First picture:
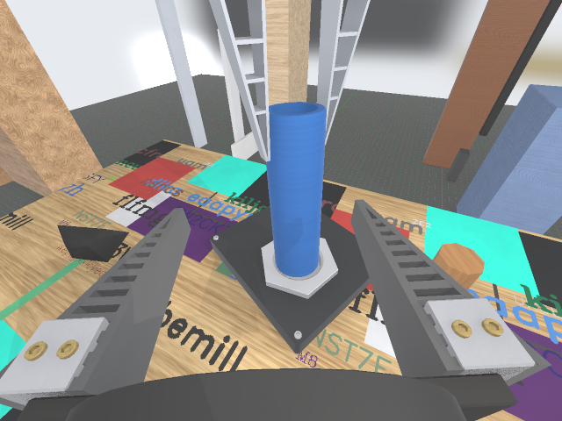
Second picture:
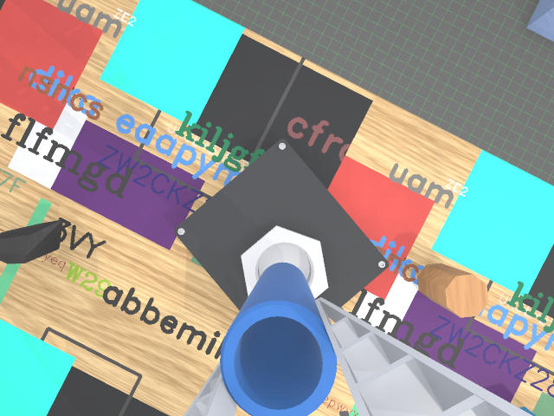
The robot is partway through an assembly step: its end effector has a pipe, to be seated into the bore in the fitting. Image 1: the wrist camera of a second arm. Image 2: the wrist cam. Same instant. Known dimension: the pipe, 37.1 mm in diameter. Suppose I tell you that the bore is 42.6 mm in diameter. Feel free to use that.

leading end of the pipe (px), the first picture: (296, 259)
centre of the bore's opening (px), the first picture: (298, 258)
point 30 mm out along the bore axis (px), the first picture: (298, 235)
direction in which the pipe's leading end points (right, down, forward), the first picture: [0.05, 0.82, 0.57]
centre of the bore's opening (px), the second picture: (284, 271)
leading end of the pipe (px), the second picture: (282, 287)
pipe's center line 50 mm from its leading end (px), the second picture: (281, 303)
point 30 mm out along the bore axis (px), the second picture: (285, 281)
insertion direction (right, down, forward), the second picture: [0.00, 0.00, 1.00]
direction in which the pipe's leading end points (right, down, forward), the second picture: [0.03, 0.09, 0.99]
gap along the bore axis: 9.7 mm
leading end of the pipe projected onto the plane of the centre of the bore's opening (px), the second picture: (282, 283)
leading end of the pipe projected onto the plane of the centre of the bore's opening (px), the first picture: (296, 266)
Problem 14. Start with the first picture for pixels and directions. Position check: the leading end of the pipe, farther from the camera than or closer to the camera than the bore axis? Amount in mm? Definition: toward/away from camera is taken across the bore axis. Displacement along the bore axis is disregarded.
closer, 9.5 mm
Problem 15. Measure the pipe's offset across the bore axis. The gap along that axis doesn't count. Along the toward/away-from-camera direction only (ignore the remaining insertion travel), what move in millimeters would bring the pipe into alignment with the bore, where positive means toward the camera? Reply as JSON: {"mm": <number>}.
{"mm": -9.5}
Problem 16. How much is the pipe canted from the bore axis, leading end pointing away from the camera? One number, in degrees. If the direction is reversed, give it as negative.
-5
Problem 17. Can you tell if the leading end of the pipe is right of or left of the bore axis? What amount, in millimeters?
left, 1.0 mm
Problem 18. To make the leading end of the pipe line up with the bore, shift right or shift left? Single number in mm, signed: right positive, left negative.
1.0
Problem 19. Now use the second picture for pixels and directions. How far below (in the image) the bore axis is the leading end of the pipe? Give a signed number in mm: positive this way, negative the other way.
9.4
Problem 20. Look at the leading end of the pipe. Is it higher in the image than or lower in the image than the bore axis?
lower
